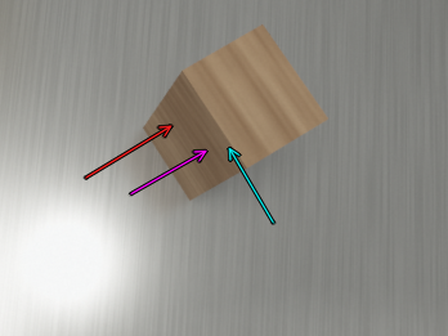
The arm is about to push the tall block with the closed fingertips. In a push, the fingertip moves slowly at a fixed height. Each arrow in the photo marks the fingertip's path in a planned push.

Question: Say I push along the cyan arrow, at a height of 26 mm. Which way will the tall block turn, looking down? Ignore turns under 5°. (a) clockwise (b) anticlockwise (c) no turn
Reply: c
